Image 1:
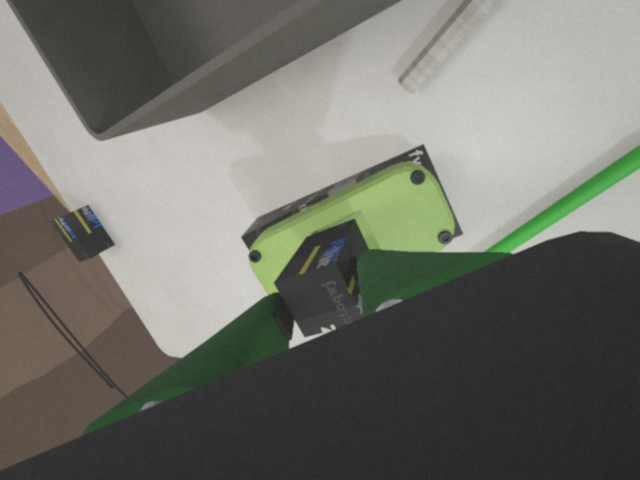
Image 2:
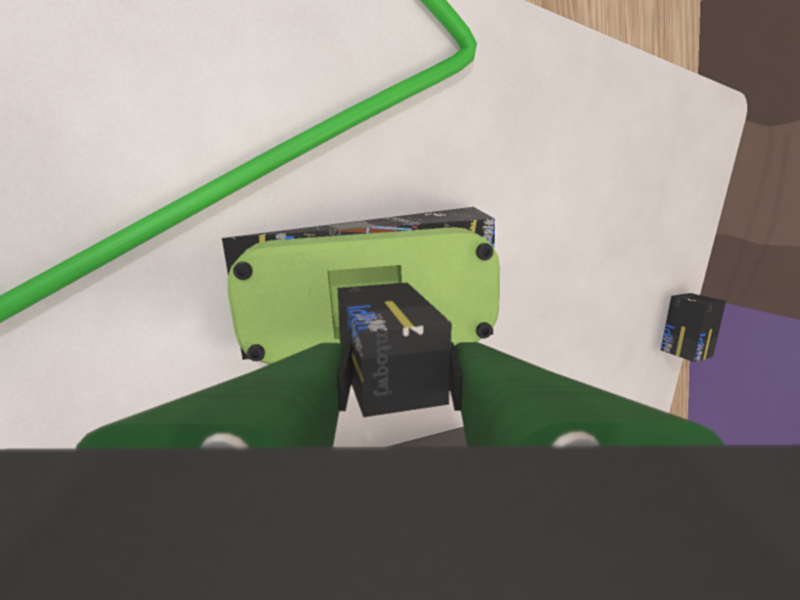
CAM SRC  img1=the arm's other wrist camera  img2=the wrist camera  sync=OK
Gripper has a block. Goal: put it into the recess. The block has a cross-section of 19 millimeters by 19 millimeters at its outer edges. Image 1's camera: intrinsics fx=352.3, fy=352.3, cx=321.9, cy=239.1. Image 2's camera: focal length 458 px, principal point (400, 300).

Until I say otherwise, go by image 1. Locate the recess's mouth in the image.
(347, 245)
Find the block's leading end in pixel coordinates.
(341, 251)
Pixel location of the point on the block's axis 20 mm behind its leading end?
(329, 279)
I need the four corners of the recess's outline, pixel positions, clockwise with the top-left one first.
(310, 233), (360, 209), (385, 257), (336, 278)
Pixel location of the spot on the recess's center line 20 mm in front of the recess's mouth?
(344, 267)
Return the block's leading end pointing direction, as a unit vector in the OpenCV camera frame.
[0.24, -0.39, 0.89]
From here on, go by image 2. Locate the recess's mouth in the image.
(367, 302)
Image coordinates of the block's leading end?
(373, 318)
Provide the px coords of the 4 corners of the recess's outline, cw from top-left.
(327, 270), (401, 264), (404, 332), (334, 339)
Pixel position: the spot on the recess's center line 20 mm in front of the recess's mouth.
(372, 327)
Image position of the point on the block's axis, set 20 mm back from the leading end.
(392, 346)
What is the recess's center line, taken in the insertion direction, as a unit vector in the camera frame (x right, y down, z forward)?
[-0.13, -0.30, 0.95]
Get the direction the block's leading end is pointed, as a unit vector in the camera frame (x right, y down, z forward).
[-0.27, -0.29, 0.92]
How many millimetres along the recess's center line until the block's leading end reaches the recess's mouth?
8.8 mm
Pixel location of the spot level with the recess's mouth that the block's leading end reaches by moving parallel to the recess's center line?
(371, 308)
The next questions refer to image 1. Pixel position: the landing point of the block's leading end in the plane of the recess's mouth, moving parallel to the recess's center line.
(342, 242)
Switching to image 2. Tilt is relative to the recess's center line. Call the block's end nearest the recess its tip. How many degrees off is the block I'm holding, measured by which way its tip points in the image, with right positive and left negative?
-8°
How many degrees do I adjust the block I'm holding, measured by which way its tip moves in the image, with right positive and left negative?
8°
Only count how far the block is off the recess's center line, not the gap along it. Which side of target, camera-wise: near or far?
Far.
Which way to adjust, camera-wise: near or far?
Near.
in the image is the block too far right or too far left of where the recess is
too far right
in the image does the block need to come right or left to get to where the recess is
left
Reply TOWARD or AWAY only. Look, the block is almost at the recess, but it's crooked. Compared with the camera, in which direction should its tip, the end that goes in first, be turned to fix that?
AWAY
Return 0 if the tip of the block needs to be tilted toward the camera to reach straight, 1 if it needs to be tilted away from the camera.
1
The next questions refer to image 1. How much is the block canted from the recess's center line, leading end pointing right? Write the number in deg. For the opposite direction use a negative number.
7
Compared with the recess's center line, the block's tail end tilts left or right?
left
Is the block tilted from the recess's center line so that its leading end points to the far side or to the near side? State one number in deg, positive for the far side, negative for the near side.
-4
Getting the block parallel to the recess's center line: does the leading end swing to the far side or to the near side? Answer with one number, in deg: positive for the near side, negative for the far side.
-4
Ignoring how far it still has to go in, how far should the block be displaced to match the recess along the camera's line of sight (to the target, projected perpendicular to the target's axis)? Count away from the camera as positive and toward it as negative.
+0.9 mm
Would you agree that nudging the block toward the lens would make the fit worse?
Yes
